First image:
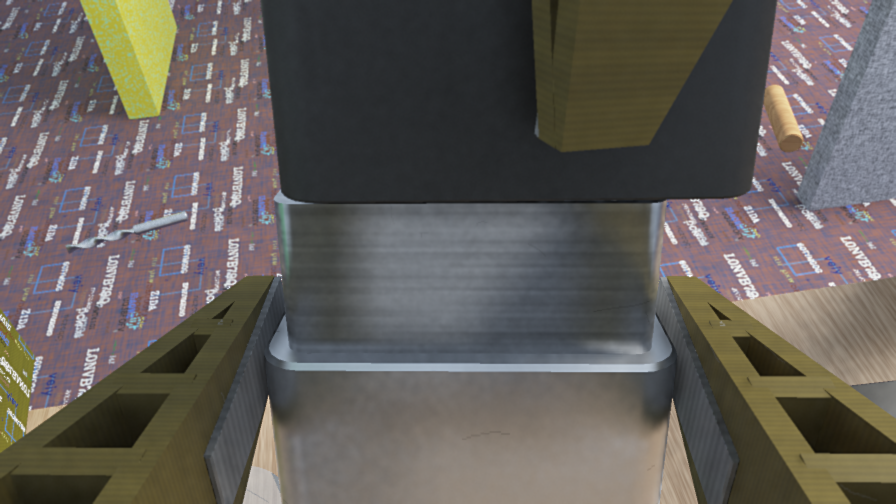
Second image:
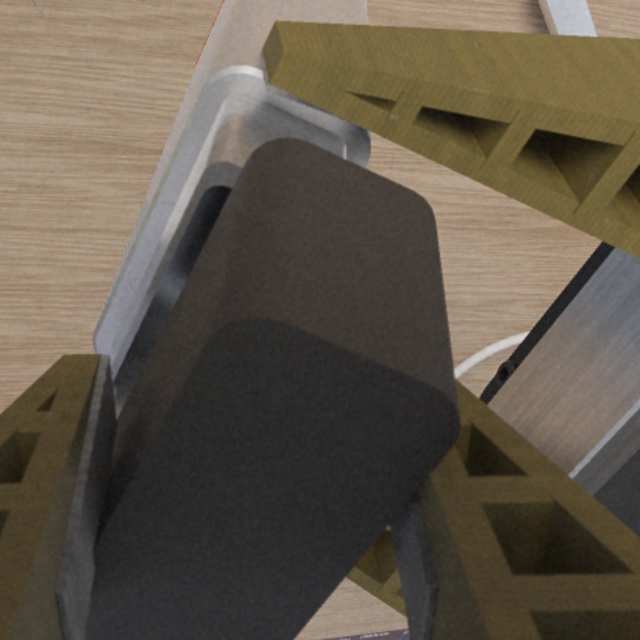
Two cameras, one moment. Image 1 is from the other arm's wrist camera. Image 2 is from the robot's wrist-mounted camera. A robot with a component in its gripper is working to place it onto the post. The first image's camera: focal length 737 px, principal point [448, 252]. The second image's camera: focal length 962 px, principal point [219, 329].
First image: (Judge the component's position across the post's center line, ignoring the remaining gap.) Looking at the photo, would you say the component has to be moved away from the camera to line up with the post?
Yes
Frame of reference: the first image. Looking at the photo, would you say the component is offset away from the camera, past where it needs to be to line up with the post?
No
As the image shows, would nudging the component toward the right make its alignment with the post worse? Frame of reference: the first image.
Yes
